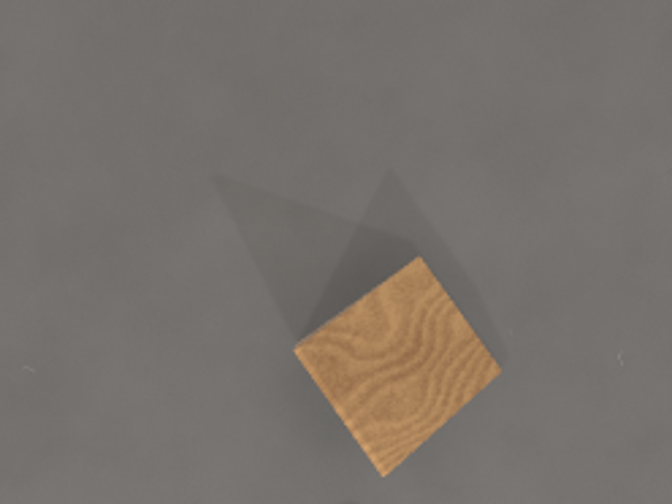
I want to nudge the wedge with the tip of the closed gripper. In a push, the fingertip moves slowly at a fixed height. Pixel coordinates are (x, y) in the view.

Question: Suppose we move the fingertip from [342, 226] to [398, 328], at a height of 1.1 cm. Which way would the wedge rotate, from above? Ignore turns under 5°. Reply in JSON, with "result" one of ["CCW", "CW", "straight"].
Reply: {"result": "CW"}
